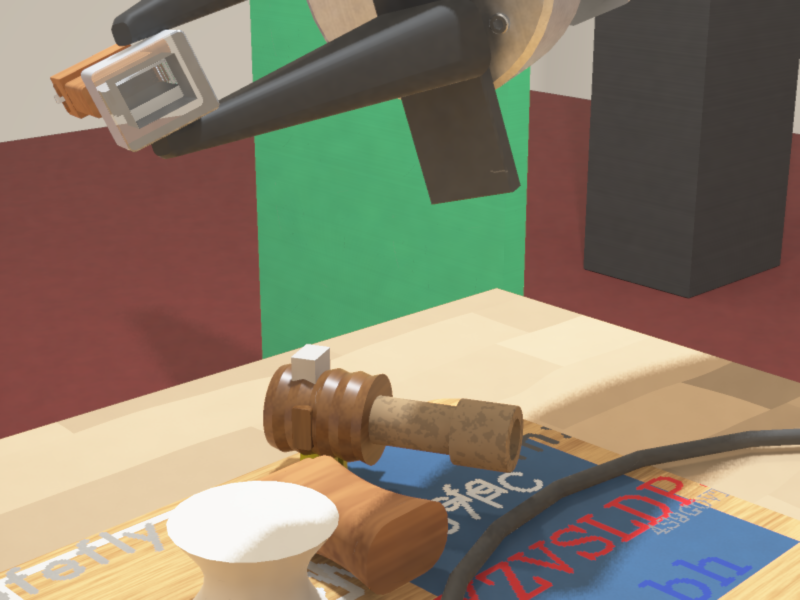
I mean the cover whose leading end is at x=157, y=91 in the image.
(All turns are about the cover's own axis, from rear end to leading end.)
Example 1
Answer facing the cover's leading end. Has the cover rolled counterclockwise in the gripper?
Yes
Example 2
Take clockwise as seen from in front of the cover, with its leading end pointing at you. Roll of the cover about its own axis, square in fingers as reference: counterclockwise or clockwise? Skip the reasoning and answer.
Counterclockwise
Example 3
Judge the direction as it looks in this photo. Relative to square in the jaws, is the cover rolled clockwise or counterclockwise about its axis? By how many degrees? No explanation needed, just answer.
Counterclockwise, 8.7°
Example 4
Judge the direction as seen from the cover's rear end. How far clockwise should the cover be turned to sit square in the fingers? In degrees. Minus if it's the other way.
-8.7
